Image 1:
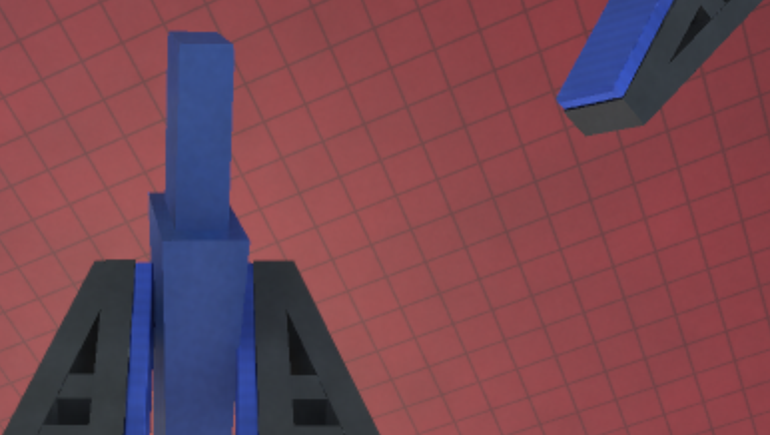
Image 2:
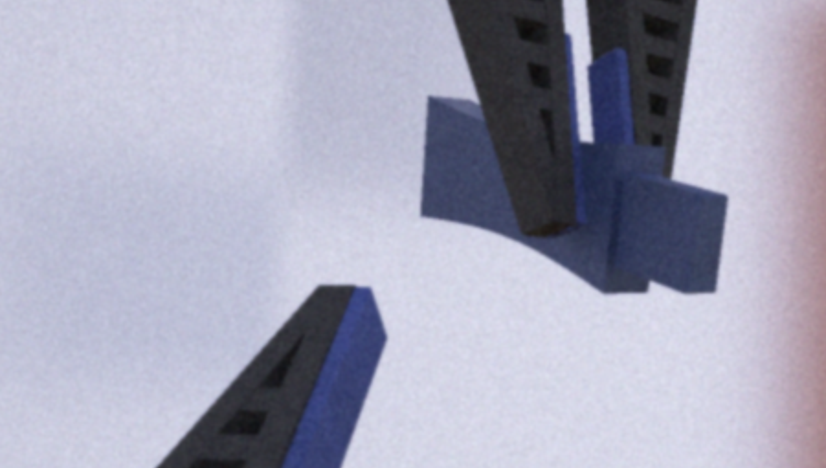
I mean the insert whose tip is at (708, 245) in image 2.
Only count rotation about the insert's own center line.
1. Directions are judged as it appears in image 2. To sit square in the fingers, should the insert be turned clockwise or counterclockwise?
clockwise

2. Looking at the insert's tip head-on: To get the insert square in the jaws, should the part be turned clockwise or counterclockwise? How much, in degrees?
clockwise, 6°

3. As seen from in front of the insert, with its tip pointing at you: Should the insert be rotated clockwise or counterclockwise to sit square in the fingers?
clockwise

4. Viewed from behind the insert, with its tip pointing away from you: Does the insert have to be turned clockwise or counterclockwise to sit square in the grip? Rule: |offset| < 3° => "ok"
counterclockwise
